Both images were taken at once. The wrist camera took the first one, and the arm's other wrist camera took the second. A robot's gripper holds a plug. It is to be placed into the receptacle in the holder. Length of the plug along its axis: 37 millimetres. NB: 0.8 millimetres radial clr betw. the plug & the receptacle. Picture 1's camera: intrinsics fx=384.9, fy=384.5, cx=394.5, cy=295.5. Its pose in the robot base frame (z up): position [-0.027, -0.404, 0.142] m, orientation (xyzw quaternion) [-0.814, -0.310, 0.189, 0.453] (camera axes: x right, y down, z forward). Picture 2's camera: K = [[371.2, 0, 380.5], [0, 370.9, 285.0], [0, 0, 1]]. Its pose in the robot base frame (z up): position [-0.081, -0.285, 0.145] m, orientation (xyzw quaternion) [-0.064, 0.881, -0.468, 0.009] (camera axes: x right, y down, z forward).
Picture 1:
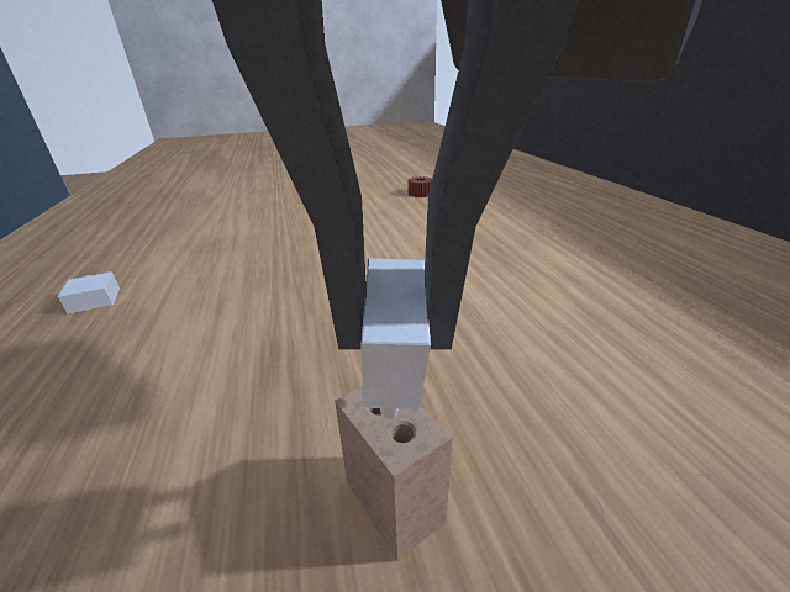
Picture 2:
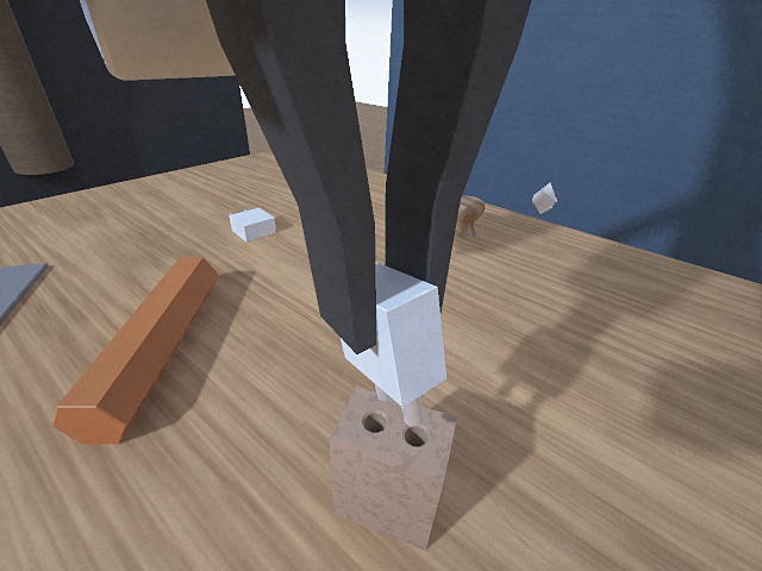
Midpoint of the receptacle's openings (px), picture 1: [390, 418]
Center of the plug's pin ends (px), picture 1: [389, 390]
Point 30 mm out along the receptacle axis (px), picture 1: [386, 334]
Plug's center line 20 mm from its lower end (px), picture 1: [392, 346]
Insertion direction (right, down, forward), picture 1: [0.03, 0.86, 0.52]
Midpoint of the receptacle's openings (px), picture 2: [395, 427]
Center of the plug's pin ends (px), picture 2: [399, 406]
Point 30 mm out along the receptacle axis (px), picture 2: [403, 349]
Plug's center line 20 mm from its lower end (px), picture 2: [388, 344]
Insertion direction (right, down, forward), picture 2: [-0.04, 0.83, 0.56]
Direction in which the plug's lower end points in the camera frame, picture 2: [0.15, 0.89, 0.43]
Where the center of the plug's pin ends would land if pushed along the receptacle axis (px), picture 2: [396, 429]
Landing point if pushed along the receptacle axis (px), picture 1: [390, 416]
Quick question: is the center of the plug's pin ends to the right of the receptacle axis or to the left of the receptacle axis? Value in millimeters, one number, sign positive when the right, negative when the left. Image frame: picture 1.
0
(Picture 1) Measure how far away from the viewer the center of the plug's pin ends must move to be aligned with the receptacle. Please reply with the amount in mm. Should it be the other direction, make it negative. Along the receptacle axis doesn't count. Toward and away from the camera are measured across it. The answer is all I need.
-1
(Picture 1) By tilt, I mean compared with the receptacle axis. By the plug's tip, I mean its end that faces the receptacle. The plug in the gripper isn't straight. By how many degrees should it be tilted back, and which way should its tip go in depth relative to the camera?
14°, tip toward the camera
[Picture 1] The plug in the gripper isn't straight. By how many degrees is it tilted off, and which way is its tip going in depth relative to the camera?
14°, tip away from the camera
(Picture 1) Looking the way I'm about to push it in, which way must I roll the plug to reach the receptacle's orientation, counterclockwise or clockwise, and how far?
Counterclockwise, 35°.
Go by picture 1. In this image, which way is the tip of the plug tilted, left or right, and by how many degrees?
Left, 4 degrees
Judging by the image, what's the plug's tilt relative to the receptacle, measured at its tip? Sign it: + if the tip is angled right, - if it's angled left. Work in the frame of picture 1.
-4°
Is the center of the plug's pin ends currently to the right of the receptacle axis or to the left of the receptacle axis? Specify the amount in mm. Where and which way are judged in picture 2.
0 mm
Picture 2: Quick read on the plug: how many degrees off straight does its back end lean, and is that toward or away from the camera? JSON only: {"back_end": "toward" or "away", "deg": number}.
{"back_end": "away", "deg": 7}
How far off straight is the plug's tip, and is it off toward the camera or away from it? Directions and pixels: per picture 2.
7°, toward the camera
